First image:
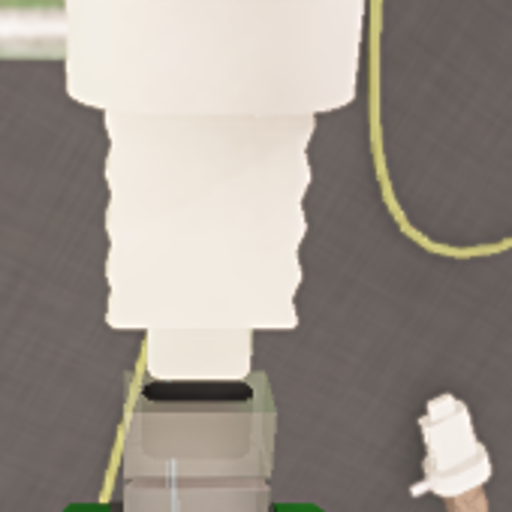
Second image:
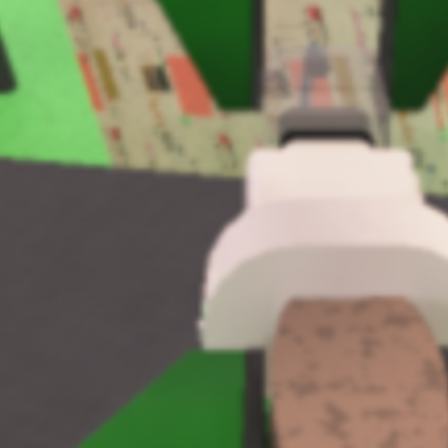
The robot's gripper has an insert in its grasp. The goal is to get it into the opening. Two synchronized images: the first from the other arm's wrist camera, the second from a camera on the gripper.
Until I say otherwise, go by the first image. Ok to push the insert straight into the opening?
Yes. It's lined up and straight, so push it straight in.
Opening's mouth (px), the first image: [197, 391]
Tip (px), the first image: [198, 371]
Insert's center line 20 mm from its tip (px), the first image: [204, 215]
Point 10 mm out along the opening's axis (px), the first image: [200, 318]
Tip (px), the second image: [327, 152]
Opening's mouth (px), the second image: [326, 144]
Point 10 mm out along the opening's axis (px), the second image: [330, 175]
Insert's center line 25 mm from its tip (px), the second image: [336, 240]
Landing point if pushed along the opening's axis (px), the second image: [326, 144]
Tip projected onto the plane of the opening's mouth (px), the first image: [197, 391]
